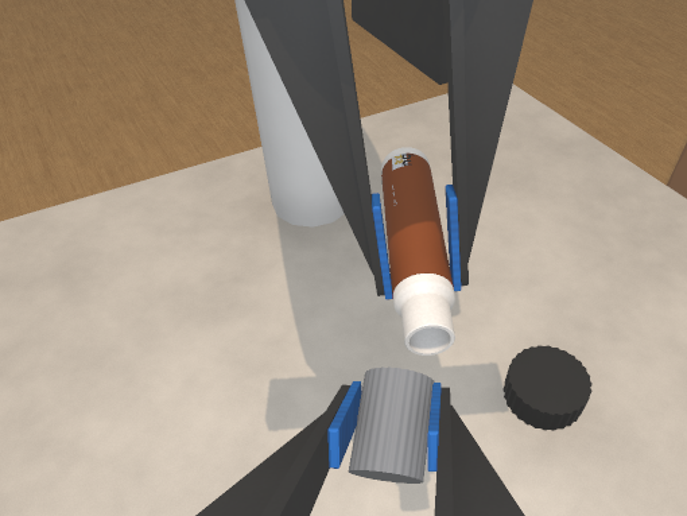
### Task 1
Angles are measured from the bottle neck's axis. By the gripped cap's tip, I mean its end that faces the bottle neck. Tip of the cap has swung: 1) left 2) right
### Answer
2
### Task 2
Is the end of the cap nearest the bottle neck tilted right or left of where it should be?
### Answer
right
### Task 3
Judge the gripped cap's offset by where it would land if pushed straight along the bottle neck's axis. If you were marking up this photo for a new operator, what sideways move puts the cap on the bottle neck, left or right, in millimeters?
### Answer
Right, 10 mm
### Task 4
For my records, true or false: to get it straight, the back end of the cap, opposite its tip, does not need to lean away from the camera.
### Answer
True
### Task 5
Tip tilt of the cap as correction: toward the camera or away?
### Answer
As correction, the tip should be tilted 17° away from the camera.
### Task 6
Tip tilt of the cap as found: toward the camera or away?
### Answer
As found, the tip is tilted 17° toward the camera.
